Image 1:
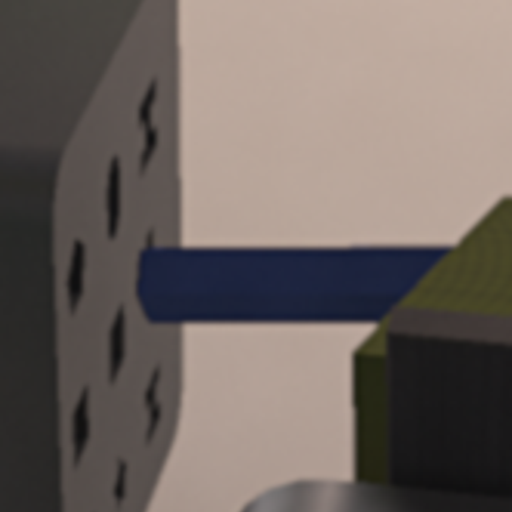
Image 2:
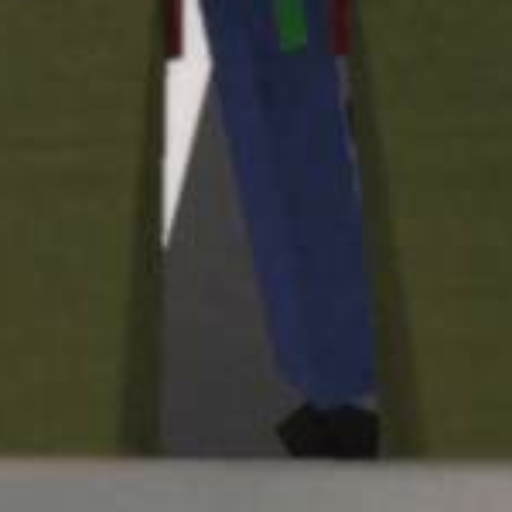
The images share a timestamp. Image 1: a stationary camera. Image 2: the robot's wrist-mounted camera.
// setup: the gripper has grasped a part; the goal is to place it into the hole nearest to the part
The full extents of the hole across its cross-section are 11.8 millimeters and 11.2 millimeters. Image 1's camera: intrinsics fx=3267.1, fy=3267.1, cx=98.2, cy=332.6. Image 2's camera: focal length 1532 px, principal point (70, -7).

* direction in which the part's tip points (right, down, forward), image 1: [-0.96, 0.00, 0.28]
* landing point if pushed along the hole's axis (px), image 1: (77, 275)
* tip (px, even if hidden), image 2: (335, 369)
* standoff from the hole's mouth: 10.0 mm
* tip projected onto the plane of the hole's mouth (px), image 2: (335, 431)
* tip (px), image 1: (144, 281)
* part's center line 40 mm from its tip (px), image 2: (282, 73)
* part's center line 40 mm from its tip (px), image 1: (416, 280)
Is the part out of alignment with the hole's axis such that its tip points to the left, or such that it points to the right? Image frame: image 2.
right
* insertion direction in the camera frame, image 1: [-0.97, -0.09, 0.20]
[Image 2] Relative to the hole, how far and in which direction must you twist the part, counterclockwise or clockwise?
Twist it 9° clockwise.
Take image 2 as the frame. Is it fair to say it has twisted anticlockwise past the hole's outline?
Yes
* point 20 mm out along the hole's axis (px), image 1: (211, 287)
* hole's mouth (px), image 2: (330, 436)
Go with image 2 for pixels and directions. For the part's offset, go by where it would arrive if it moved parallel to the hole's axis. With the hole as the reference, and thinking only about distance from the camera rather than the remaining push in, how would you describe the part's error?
Further from the camera than the target
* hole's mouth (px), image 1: (76, 275)
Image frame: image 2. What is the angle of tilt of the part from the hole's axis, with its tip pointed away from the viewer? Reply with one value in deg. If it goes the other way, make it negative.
1
